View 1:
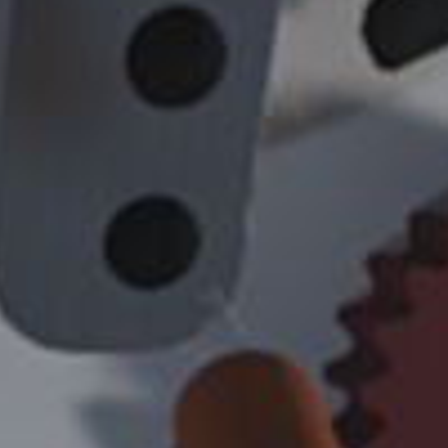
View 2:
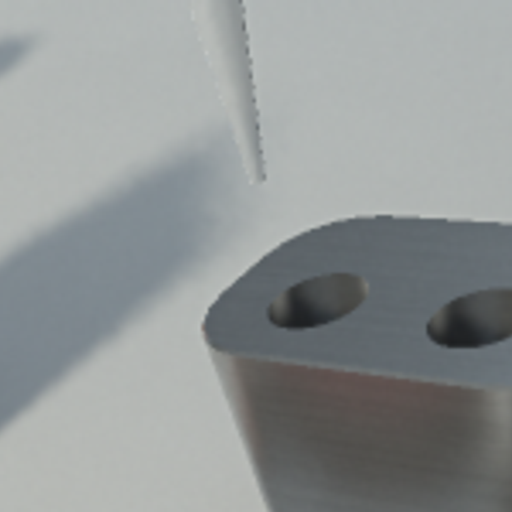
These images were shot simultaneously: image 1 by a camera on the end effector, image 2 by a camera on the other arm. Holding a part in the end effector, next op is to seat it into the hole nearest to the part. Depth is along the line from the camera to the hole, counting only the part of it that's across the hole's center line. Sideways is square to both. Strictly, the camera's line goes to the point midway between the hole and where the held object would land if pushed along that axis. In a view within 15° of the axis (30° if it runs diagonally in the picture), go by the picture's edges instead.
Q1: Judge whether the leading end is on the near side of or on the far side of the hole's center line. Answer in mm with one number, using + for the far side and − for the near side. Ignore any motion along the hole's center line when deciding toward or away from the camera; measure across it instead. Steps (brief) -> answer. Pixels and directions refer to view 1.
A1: View 1: leading end at [210, 292], hole at [151, 243]
View 2: leading end at [258, 180], hole at [318, 300]
Let g be the gap along the axis, d the offset away from view 1's camera, and s the offset to the right in view 1
s ≈ 2.7 mm
In view 1 it looks 7.7 mm out along the axis: 0.4 g + 0.91 d - 0.01 s = 7.7
In view 2 it looks 12.3 mm out along the axis: 0.9 g + 0.05 d - 0.42 s = 12.3
Solving: g = 14.8 mm, d = 2.0 mm
Final answer: 2.0
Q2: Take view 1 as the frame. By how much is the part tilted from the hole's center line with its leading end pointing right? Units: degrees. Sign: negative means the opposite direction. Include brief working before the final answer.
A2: Leading end at [210, 292]
30 mm back along its center line: [244, 412]
If it were straight, that would be at [281, 410]
The difference has a component of 32.7 px left
At about 10.64 px/mm, that's 32.7 / 10.64 = 3.1 mm
Its back end leans asin(3.1 / 30) = 6° that way, so its leading end points right
Final answer: 6
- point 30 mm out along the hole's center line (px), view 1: [212, 348]
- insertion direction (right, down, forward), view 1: [-0.14, -0.52, 0.84]
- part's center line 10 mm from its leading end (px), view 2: [232, 72]
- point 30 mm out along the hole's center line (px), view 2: [228, 3]
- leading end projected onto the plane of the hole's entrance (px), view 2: [300, 317]
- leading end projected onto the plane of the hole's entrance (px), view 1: [180, 244]
